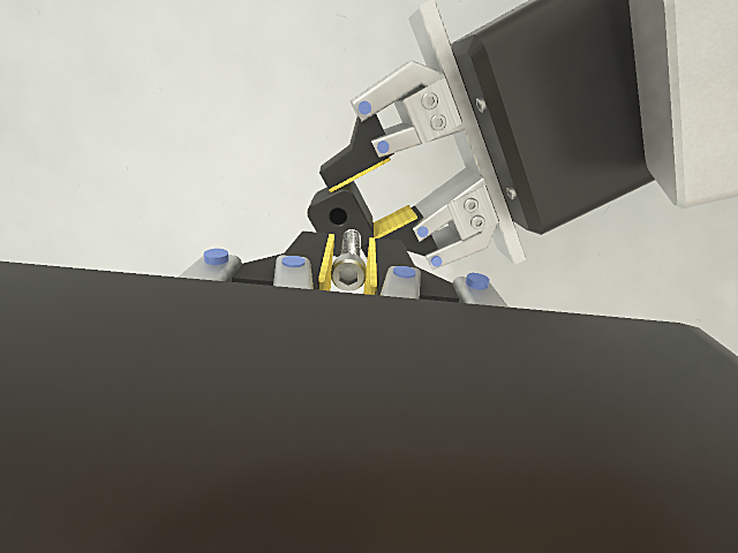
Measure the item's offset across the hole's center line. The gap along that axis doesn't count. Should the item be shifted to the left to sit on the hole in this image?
Yes
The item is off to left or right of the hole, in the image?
Right
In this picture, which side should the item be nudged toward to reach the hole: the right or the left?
It should be nudged toward the left.
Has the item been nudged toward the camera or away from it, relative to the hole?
Toward it
